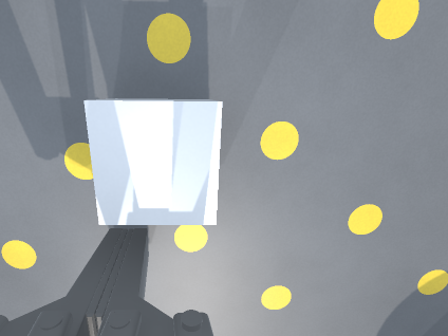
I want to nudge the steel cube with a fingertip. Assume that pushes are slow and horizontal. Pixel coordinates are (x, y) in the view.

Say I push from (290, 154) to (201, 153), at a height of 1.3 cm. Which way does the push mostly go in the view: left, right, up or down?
left

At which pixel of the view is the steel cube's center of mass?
(160, 154)

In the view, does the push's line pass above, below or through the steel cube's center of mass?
Through it

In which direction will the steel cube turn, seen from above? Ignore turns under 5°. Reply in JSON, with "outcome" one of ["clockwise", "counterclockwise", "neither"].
{"outcome": "neither"}
